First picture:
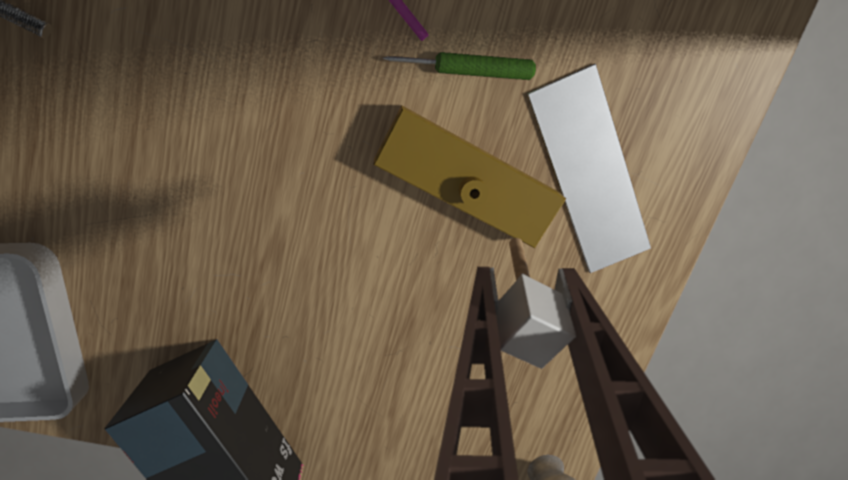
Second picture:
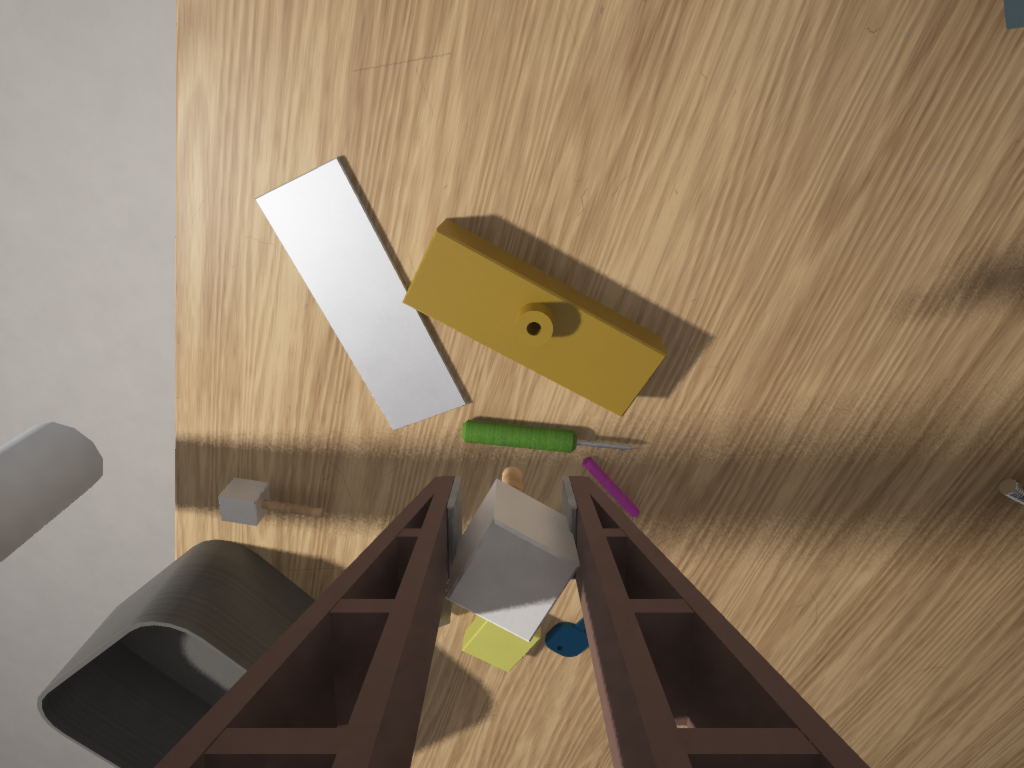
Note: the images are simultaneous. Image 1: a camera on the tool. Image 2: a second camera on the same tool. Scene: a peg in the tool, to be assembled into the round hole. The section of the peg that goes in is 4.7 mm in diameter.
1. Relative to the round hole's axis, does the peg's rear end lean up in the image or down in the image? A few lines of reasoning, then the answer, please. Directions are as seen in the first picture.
Leading end at (515, 243)
30 mm back along its center line: (527, 298)
If it were straight, that would be at (537, 275)
The difference has a component of 24.6 px down in the image
At about 3.0 px/mm, that's 24.6 / 3.0 = 8.2 mm
Its rear end leans asin(8.2 / 30) = 16° that way, so its leading end points up in the image
=> Down
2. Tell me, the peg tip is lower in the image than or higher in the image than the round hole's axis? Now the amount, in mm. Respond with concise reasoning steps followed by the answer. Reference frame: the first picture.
Leading end at (515, 243), round hole at (474, 193)
Gap along the axis ≈ 88.9 mm
Pushed straight in, it lands at (476, 187)
Its miss has a component of 6.5 px up in the image
Scale that way ≈ 1.89 px/mm
Offset = 6.5 / 1.89 = 3.4 mm
=> Higher, 3.4 mm
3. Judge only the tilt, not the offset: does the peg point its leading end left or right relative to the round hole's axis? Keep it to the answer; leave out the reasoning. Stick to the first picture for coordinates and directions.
Right
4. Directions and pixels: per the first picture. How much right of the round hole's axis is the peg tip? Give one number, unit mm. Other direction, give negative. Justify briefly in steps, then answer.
Leading end at (515, 243), round hole at (474, 193)
Gap along the axis ≈ 88.9 mm
Pushed straight in, it lands at (476, 187)
Its miss has a component of 1.9 px right
Scale that way ≈ 1.92 px/mm
Offset = 1.9 / 1.92 = 1.0 mm
=> 1.0
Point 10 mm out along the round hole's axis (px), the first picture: (477, 198)
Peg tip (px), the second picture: (512, 475)
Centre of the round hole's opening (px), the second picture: (533, 328)
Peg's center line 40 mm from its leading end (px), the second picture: (512, 554)
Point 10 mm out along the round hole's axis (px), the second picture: (532, 338)
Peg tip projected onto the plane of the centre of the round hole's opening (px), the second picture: (531, 337)
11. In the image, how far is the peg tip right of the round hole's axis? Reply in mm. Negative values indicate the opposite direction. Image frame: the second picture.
-0.6
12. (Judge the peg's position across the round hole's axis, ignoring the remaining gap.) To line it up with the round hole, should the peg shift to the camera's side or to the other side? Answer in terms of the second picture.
the camera's side
